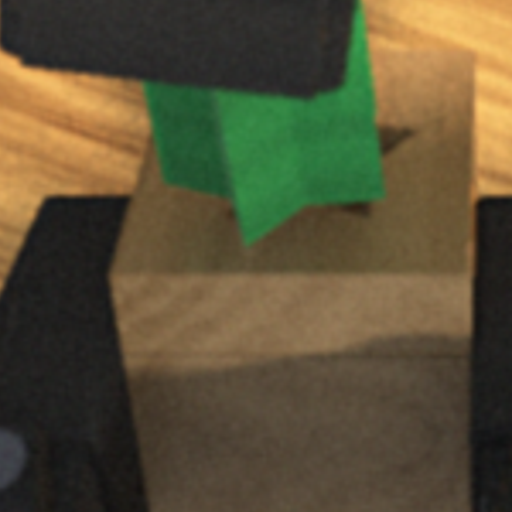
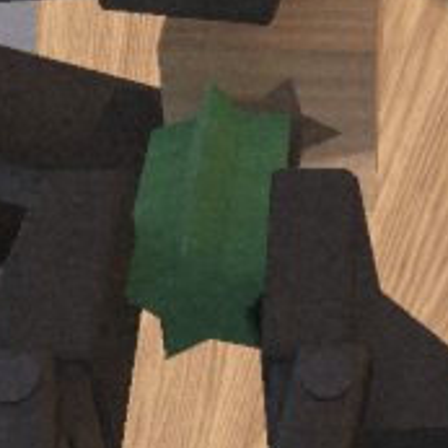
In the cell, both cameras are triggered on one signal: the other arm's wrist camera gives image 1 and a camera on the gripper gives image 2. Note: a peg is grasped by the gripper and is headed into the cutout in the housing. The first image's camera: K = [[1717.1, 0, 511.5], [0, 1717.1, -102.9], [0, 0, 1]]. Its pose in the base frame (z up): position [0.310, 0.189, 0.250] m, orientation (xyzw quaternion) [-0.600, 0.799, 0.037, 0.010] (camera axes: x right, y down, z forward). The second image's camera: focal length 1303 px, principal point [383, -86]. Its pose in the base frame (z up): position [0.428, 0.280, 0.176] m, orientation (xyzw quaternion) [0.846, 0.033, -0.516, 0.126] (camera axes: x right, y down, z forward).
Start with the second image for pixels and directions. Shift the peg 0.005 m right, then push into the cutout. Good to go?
Not yet. Swing the peg's back end 5° to the far side, pivoting on its leading end. Twist it 25° clockwise, as seen from its back end. Then make that move, and guide it straight in.
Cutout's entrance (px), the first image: [308, 153]
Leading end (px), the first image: [285, 172]
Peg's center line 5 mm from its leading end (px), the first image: [275, 116]
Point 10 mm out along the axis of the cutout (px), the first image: [299, 45]
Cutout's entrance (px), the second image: [270, 131]
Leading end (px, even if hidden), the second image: [225, 138]
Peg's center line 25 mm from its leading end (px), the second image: [204, 286]
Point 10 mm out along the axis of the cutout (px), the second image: [261, 189]
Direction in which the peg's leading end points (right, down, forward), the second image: [-0.02, -0.44, 0.90]
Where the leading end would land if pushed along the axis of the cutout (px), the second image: [228, 124]
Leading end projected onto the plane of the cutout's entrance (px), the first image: [288, 198]

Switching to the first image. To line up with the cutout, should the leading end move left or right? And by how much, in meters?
Right, 0.002 m

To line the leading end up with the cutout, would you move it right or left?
Right
